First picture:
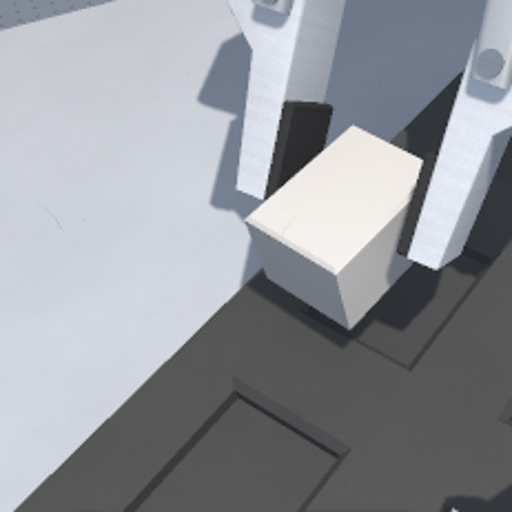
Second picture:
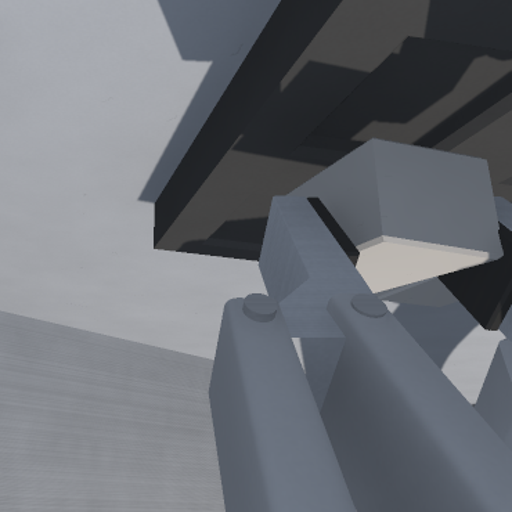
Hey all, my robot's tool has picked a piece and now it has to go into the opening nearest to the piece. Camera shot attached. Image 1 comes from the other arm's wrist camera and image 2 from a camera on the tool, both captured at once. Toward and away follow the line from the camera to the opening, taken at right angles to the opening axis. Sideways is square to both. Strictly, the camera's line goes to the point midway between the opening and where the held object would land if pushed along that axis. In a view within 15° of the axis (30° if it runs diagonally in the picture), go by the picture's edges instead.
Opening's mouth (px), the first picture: x=401, y=278
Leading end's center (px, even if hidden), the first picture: x=357, y=256
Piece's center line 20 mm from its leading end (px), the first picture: x=344, y=192
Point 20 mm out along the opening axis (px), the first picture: x=398, y=220
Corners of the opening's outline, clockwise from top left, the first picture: x=396, y=208, x=492, y=252, x=408, y=361, x=305, y=306
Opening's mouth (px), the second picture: x=412, y=116
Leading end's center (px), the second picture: x=368, y=180
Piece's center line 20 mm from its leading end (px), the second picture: x=377, y=269
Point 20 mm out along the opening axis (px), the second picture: x=428, y=201
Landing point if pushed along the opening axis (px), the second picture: x=361, y=132
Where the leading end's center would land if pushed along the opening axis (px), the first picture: x=361, y=289
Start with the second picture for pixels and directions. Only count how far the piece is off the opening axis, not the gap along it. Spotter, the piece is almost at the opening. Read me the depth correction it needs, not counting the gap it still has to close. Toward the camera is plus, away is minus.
+2 mm
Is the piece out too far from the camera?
Yes
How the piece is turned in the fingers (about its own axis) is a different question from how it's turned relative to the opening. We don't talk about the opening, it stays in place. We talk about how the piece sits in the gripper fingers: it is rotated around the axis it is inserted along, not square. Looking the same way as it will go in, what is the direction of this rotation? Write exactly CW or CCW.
CW
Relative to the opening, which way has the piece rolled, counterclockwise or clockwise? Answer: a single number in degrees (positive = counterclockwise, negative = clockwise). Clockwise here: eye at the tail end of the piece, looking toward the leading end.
-4
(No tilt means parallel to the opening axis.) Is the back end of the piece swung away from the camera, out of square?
Yes
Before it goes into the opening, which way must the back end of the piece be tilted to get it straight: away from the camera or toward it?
The back end must be tilted 2° toward the camera.
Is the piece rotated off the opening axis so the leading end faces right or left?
Right
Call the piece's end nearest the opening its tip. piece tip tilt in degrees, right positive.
2
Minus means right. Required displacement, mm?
-10 mm
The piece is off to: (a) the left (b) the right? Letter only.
a
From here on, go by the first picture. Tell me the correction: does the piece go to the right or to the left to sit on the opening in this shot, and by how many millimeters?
To the right, 10 millimeters
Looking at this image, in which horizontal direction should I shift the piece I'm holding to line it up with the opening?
To the right.
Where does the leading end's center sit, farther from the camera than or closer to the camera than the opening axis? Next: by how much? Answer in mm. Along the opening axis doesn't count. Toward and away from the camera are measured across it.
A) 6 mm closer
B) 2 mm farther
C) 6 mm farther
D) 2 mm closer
D
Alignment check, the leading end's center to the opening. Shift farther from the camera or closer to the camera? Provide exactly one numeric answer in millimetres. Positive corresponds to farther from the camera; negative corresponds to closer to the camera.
2
